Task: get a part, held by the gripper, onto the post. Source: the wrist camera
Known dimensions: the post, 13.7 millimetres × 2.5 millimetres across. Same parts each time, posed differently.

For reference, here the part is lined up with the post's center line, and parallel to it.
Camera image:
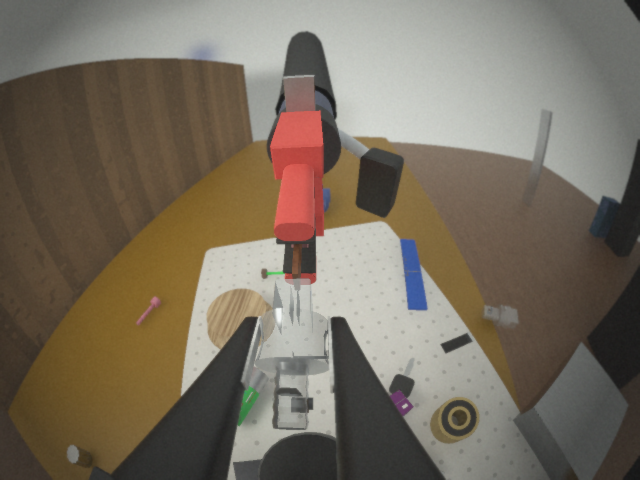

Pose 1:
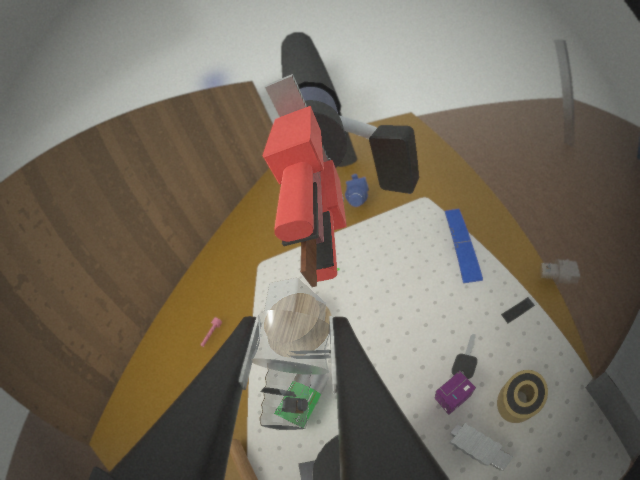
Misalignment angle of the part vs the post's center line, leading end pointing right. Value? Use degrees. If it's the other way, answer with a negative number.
+4.6

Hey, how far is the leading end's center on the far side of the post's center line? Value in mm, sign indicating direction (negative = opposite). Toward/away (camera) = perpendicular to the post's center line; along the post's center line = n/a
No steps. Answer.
-1

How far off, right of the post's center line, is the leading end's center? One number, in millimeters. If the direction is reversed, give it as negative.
-4

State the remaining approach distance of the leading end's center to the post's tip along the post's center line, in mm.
7 mm

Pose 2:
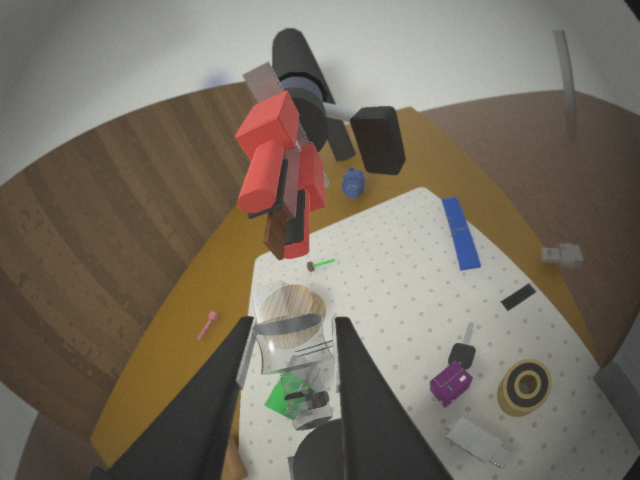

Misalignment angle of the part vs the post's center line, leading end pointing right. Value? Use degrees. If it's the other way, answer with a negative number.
-16.1

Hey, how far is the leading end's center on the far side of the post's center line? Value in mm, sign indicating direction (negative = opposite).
+7

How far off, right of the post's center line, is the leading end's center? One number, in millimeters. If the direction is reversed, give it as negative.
+5

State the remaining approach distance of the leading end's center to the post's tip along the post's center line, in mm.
16 mm
